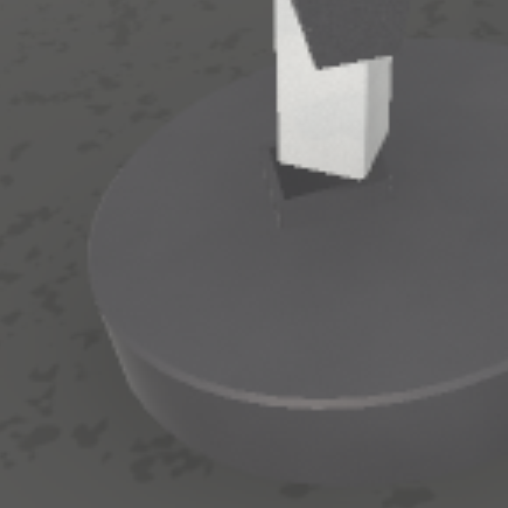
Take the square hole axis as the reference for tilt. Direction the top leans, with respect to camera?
Toward the camera.

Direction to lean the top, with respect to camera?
Away from the camera.

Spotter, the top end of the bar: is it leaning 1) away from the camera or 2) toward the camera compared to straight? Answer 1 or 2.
2

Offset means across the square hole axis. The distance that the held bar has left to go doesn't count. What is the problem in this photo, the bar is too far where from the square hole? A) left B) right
B

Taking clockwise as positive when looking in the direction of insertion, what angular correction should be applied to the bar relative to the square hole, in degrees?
-31.0°

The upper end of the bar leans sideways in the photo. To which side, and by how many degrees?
Right, 9.6°

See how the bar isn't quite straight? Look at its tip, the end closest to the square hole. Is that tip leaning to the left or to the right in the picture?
Left
